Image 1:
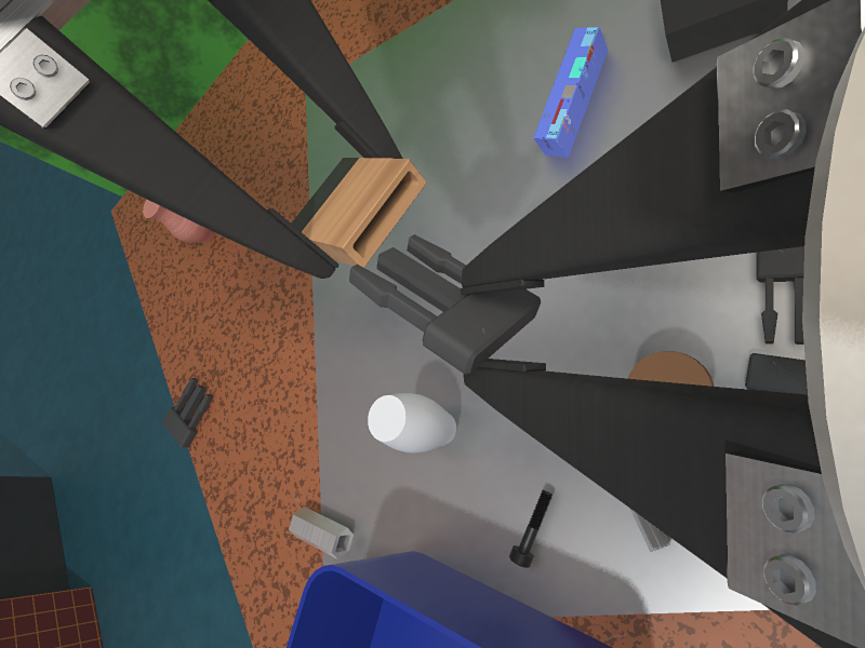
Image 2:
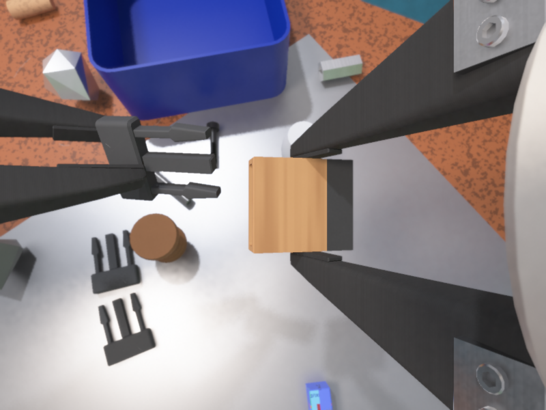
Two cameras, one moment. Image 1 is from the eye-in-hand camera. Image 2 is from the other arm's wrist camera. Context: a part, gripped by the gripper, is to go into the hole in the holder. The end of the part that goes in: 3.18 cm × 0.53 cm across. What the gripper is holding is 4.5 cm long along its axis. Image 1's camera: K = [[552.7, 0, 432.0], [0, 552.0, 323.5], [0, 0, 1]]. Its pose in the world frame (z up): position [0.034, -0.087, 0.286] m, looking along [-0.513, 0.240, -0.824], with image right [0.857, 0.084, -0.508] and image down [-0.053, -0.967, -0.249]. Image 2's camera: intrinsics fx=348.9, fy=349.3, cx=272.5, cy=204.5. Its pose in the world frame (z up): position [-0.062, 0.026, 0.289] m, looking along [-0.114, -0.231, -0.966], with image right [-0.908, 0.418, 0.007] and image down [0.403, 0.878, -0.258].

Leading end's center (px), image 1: (383, 257)
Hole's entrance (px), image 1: (386, 213)
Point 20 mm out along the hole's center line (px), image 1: (425, 219)
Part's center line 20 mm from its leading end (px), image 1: (435, 289)
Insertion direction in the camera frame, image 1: [-0.63, -0.23, 0.74]
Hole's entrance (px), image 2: (250, 205)
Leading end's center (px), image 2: (213, 164)
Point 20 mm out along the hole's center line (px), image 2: (199, 205)
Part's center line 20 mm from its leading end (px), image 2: (167, 162)
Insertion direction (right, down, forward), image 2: [0.97, 0.00, 0.24]
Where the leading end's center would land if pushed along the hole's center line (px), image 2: (250, 165)
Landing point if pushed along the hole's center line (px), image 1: (357, 250)

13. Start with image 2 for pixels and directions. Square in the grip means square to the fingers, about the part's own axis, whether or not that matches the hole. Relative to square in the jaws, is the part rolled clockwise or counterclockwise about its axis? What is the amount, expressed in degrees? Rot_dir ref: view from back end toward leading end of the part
Counterclockwise, 30°

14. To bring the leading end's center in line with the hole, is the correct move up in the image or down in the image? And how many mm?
Down, 15.8 mm

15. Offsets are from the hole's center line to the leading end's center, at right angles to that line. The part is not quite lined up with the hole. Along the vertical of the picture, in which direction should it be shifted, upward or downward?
Downward

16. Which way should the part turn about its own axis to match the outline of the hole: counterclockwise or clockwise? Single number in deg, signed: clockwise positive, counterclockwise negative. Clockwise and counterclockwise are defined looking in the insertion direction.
-34

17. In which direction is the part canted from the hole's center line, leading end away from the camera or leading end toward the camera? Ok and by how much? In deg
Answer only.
Toward, 27°

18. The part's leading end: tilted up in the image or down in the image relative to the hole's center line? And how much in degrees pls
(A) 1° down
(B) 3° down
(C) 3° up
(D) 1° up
B

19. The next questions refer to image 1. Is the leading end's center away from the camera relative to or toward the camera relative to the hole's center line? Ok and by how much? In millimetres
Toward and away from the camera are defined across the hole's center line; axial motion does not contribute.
Toward, 8.5 mm

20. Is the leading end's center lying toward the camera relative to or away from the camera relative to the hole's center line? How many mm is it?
Toward, 8.5 mm

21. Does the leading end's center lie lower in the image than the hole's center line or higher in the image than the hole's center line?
Lower

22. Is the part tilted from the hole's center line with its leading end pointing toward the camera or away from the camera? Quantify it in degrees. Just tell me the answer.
Toward, 22°
